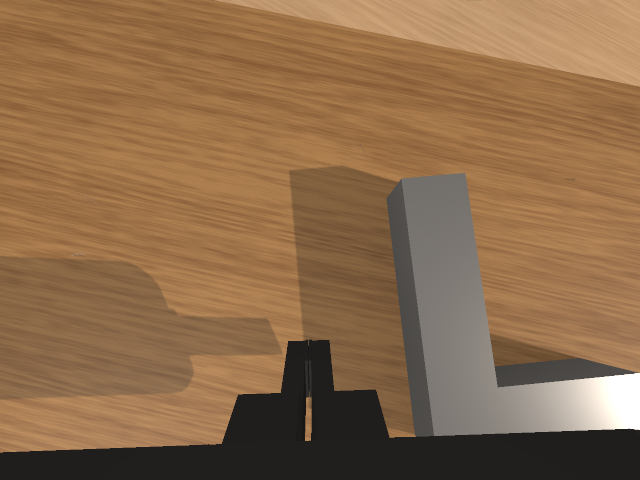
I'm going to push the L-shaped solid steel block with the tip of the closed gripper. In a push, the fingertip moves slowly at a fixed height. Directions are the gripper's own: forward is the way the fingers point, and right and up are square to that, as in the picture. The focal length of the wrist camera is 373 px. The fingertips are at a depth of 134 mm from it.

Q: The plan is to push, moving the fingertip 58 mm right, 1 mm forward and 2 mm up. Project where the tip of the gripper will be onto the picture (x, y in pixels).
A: (468, 343)

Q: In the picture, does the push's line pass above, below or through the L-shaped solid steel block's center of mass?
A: Through it

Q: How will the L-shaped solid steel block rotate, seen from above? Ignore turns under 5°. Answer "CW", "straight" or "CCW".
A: straight

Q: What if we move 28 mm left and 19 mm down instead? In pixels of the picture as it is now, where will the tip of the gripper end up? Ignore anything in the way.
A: (235, 405)

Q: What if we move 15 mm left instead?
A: (267, 357)
